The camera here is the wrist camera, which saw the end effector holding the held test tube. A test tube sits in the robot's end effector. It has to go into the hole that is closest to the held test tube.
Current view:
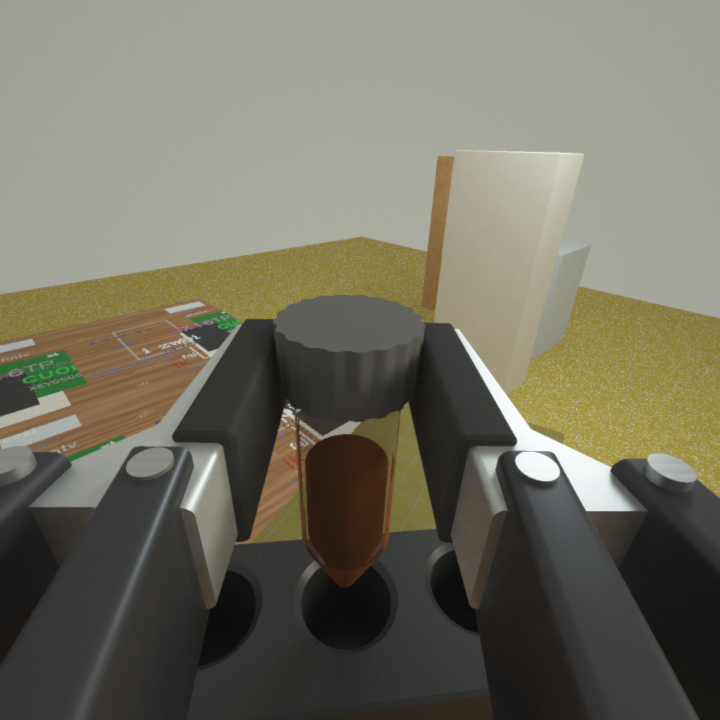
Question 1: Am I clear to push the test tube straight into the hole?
Yes. It's lined up and straight, so push it straight in.
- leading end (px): [344, 577]
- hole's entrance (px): [346, 595]
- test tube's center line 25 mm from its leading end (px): [345, 518]
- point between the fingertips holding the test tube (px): [348, 363]
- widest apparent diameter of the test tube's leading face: 20 px
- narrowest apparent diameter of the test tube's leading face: 19 px
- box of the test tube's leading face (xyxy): [334, 568, 354, 587]
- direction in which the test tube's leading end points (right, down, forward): [-0.03, 0.88, 0.47]
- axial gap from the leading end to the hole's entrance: 8.5 mm
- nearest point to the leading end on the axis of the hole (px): [346, 578]
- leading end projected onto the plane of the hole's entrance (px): [344, 595]
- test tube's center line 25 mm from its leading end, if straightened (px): [345, 518]
